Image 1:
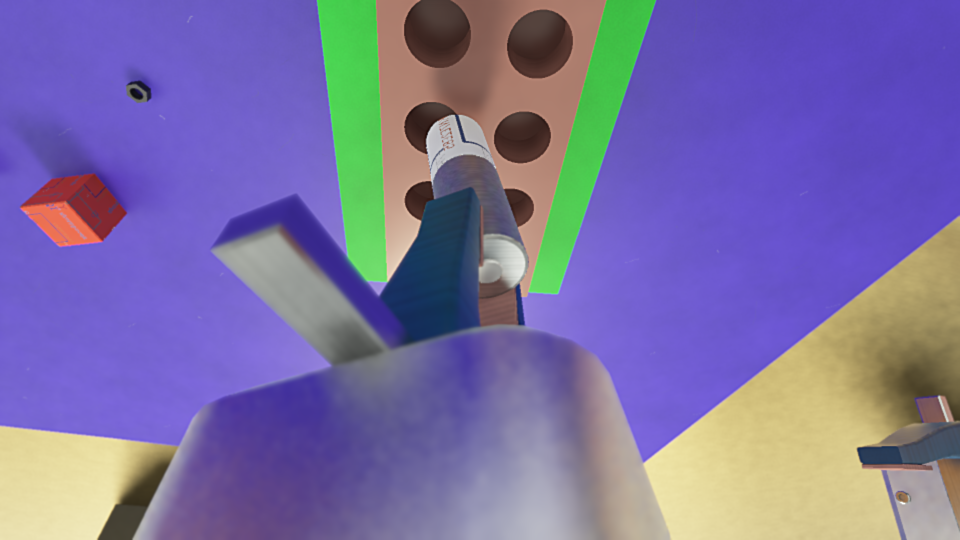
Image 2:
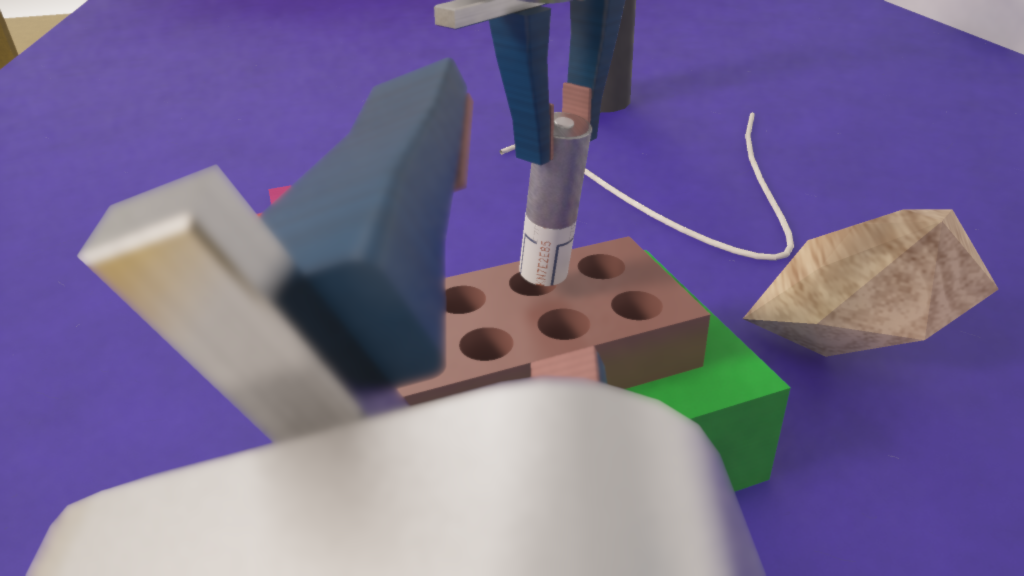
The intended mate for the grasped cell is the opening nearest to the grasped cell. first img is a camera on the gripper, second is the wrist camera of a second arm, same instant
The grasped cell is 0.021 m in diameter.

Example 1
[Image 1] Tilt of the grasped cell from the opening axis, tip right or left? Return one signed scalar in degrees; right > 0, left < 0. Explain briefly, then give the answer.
Tip at [455, 142]
50 mm back along its center line: [475, 222]
If it were straight, that would be at [450, 232]
The difference has a component of 24.3 px right
At about 3.56 px/mm, that's 24.3 / 3.56 = 6.8 mm
Its tail end leans asin(6.8 / 50) = 8° that way, so its tip points left
Final answer: -8
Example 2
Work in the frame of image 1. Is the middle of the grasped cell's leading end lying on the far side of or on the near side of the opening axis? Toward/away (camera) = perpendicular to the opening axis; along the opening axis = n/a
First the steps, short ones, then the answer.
Image 1: tip at [455, 142], opening at [433, 129]
Image 2: tip at [543, 271], opening at [533, 282]
Let g be the gap along the axis, d the offset away from image 1's camera, and s the offset to the right in image 1
s ≈ 8.5 mm
In image 1 it looks 3.1 mm out along the axis: 0.47 g + 0.88 d - 0.04 s = 3.1
In image 2 it looks 4.9 mm out along the axis: 0.84 g - 0.18 d - 0.52 s = 4.9
Solving: g = 10.7 mm, d = -1.8 mm
Final answer: near side
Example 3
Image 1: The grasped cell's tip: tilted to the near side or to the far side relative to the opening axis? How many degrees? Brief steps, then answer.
Tip at [455, 142]
50 mm back along its center line: [475, 222]
If it were straight, that would be at [450, 232]
The difference has a component of 10.5 px to the near side
At about 2.77 px/mm, that's 10.5 / 2.77 = 3.8 mm
Its tail end leans asin(3.8 / 50) = 4° that way, so its tip points to the far side
Final answer: far side, 4°
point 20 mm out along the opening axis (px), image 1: [429, 157]
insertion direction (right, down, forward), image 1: [-0.01, -0.70, 0.71]
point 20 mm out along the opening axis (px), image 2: [532, 243]
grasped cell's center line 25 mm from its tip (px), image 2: [550, 223]
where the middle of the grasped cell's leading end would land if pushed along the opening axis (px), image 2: [543, 291]
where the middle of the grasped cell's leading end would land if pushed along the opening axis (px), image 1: [456, 128]
